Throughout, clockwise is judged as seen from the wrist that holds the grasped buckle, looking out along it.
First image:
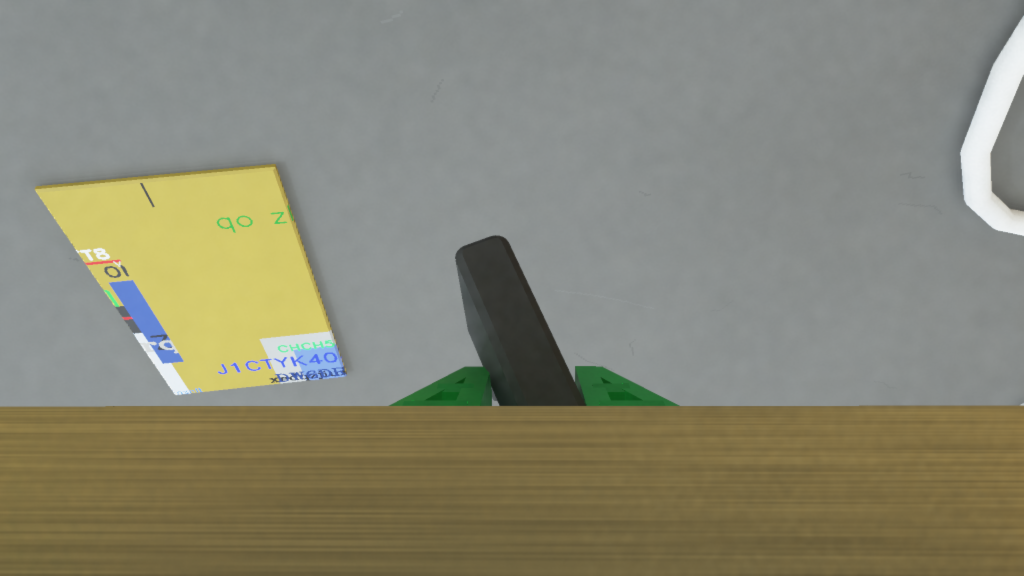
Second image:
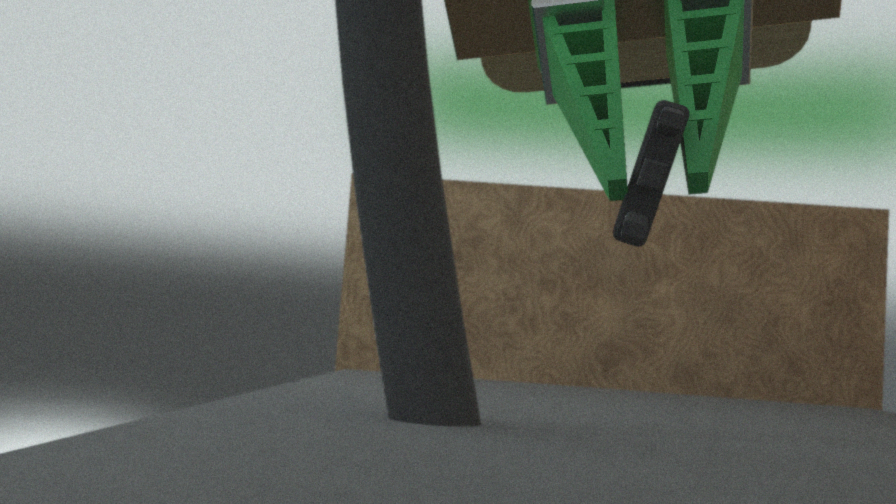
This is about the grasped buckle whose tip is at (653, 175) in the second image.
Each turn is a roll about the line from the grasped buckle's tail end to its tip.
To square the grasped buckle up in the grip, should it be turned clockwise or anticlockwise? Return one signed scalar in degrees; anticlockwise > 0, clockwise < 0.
-23
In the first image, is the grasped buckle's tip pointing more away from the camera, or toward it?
away
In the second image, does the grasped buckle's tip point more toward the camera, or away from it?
toward
